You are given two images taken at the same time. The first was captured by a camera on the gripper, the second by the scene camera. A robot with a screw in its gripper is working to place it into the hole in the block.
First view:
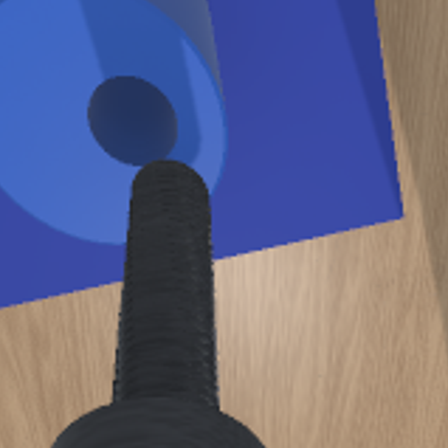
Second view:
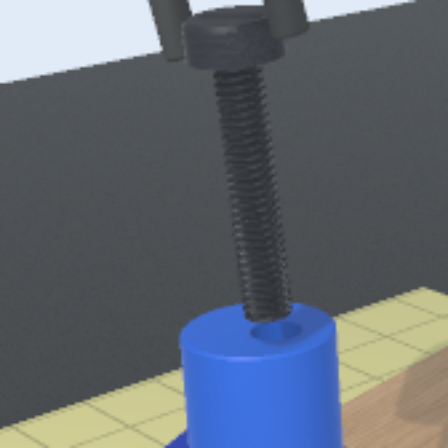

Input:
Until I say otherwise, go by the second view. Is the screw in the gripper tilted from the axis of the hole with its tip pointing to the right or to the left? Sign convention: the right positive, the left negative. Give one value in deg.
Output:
3

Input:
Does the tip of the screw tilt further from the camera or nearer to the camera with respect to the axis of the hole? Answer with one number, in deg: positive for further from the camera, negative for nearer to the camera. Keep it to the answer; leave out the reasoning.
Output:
1

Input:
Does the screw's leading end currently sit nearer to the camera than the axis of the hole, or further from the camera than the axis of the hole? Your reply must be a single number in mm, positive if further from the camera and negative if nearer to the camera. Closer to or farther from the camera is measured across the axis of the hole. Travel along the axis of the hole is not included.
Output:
-11.8

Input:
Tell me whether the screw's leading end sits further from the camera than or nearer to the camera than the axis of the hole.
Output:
nearer

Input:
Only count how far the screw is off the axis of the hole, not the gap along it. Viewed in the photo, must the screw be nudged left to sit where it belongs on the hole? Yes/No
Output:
No

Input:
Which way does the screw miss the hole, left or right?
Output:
left
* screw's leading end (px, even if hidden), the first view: (171, 195)
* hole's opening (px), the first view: (133, 122)
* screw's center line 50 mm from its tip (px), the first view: (168, 339)
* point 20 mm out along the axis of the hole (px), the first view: (131, 162)
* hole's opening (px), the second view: (276, 330)
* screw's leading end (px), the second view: (268, 314)
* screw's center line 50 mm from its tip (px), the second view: (249, 163)
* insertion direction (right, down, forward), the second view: [0.03, 0.96, 0.29]
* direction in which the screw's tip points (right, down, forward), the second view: [0.08, 0.94, 0.32]
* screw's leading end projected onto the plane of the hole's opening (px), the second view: (270, 344)
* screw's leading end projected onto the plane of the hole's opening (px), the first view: (170, 174)
